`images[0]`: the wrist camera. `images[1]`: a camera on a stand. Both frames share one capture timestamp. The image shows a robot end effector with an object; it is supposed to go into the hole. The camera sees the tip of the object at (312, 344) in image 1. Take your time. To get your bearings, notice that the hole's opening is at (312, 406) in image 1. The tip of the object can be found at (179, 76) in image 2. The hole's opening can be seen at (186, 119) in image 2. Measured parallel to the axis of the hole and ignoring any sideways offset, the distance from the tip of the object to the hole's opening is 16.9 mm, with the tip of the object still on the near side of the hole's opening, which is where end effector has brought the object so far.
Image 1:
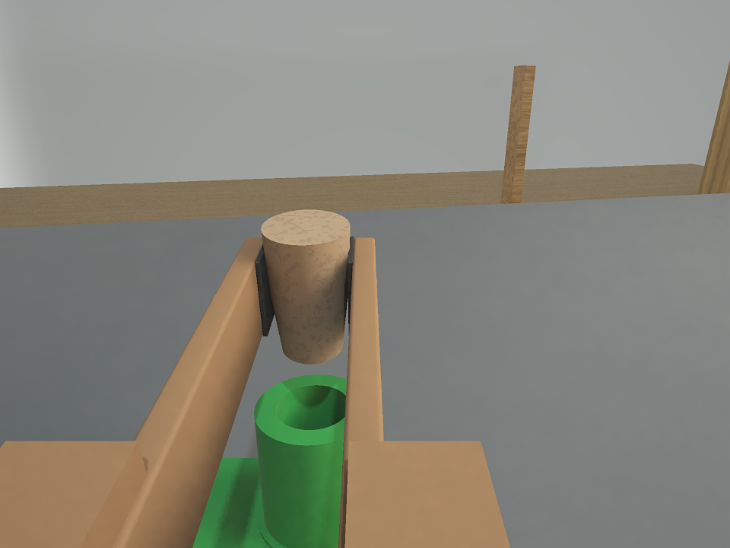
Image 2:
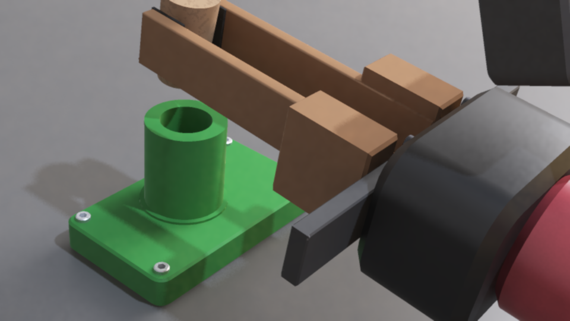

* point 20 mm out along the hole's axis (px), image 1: (310, 342)
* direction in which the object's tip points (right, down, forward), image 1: [0.00, 0.87, 0.49]
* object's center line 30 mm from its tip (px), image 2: (189, 6)
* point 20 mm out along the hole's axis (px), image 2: (187, 73)
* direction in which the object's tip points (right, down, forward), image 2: [-0.20, 0.78, 0.59]
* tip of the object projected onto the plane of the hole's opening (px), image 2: (178, 115)
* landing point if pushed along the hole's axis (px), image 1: (315, 396)
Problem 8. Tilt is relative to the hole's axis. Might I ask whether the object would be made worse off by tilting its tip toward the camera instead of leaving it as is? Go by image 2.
No
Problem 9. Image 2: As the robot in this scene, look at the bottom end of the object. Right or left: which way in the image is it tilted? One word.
left
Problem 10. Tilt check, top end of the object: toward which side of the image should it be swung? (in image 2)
Left
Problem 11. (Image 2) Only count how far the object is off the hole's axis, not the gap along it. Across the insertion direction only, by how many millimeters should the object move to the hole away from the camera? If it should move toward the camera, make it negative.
-3.2 mm
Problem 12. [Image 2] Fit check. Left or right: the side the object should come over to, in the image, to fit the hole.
Right
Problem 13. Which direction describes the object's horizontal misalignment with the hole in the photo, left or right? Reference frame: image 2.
Left
